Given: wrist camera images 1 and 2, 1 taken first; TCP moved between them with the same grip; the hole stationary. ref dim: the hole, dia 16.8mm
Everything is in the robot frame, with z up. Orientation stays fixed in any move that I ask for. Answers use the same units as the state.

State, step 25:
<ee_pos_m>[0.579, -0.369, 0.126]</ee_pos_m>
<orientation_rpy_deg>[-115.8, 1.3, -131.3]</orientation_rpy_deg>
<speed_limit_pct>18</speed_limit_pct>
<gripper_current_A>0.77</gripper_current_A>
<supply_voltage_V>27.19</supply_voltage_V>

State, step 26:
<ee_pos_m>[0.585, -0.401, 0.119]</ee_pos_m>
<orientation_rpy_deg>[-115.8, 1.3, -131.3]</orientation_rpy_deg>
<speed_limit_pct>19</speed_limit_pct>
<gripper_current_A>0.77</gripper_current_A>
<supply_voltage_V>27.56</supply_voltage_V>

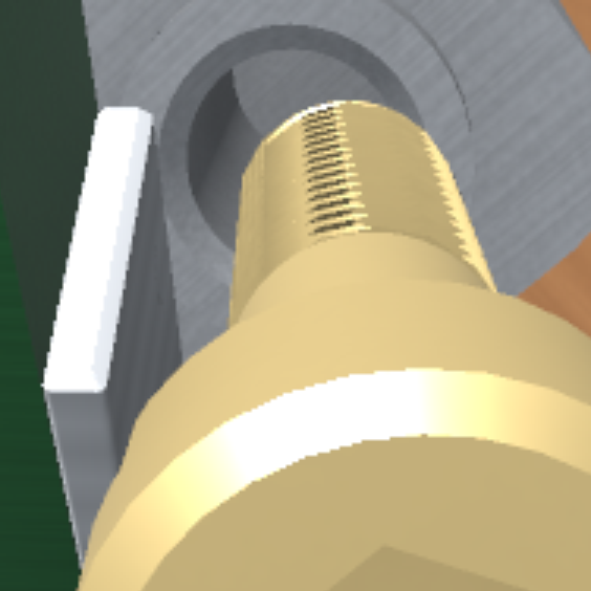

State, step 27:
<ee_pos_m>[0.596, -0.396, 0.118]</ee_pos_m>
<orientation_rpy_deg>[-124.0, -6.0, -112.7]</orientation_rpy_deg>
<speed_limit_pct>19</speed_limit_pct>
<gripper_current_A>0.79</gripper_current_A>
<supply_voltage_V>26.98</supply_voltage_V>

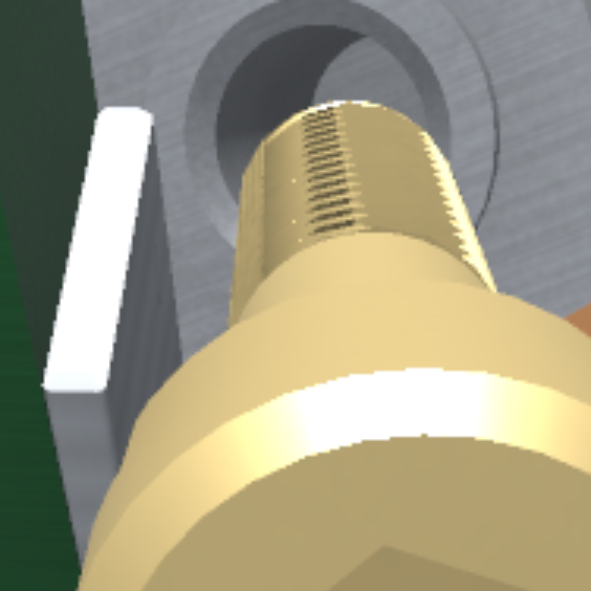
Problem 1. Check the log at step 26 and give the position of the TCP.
[0.585, -0.401, 0.119]
